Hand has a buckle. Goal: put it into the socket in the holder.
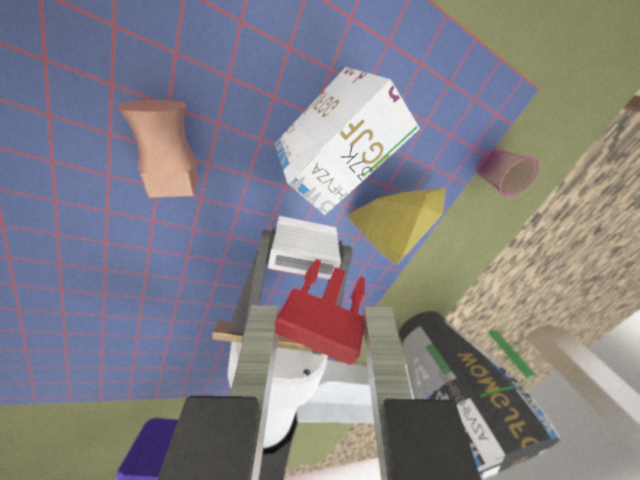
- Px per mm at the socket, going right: 2.0
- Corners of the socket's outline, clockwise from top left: (276, 254), (334, 265), (331, 275), (274, 265)
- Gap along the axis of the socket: 4 mm
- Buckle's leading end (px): (338, 272)
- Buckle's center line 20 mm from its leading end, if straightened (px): (342, 302)

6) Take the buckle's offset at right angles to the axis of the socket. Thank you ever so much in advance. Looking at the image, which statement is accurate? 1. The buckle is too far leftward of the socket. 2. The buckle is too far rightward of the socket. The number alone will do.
2

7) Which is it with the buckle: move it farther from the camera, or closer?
Move it closer to the camera, 2 mm.

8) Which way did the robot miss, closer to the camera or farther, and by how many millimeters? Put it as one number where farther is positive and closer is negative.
+2 mm

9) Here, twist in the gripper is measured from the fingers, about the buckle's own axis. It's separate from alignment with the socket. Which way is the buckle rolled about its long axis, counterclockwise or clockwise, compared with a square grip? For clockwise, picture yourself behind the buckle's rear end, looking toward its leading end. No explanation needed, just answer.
Clockwise
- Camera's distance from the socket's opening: 13.7 cm
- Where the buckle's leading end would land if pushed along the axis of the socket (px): (338, 267)
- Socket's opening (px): (304, 265)

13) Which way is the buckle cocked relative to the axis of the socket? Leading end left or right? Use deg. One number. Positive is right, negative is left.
16

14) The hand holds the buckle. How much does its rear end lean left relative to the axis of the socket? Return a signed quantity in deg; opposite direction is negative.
16

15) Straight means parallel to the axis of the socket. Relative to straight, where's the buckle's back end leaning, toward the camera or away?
It's leaning toward the camera.
